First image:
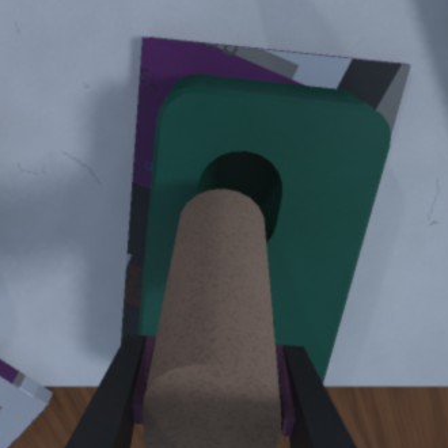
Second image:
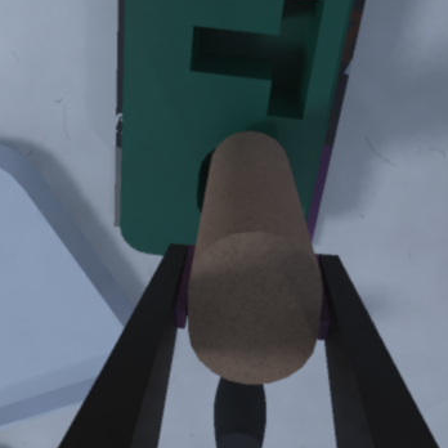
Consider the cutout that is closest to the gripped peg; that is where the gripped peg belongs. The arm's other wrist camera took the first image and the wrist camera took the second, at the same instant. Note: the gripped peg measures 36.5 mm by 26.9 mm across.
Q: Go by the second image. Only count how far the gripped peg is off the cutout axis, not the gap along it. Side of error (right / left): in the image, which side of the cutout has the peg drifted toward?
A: Right

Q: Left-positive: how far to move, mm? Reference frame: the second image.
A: 5.0 mm

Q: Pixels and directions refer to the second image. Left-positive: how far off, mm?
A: -5.0 mm

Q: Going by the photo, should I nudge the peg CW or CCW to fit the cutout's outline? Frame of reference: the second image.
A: Nudge it 5° CW.

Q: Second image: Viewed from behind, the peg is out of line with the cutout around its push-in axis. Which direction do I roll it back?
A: Clockwise

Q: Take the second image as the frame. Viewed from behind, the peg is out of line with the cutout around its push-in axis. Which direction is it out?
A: Counterclockwise

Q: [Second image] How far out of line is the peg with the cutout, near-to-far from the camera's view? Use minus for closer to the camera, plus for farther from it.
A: -8.5 mm

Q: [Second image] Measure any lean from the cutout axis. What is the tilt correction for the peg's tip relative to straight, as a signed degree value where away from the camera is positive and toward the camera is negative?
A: -7°

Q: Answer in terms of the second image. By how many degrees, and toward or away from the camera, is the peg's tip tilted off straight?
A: 7 degrees, away from the camera.

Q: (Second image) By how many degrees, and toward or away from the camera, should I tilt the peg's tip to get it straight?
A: 7 degrees, toward the camera.
